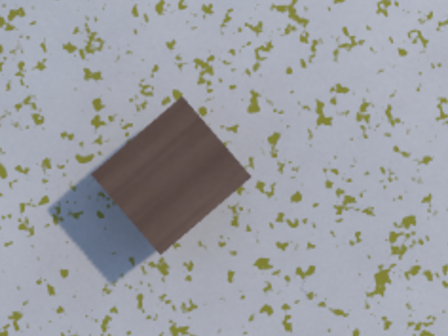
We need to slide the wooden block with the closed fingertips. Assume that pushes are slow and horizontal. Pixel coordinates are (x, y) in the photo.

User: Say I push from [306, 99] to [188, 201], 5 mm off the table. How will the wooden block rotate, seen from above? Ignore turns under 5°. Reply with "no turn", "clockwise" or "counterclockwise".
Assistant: clockwise
